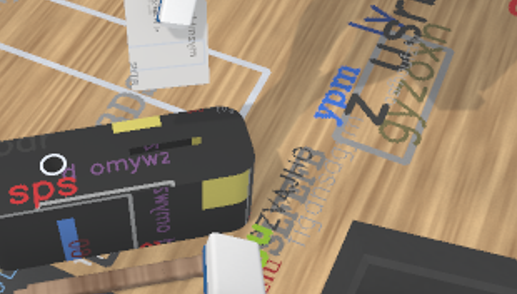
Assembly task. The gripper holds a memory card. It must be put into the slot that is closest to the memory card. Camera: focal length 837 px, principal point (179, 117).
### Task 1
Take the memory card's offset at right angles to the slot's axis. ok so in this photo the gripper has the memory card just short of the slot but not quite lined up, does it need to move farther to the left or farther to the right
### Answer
farther to the left
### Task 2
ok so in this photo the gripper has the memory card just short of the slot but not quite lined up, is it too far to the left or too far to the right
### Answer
too far to the right
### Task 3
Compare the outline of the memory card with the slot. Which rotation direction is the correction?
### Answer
Counterclockwise
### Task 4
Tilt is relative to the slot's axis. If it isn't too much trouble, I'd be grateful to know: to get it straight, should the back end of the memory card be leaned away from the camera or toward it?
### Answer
Toward
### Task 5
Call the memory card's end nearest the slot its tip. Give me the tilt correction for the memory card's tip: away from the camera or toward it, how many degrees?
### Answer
Away from the camera, 19°
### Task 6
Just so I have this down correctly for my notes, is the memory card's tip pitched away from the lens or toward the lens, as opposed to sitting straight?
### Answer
Toward
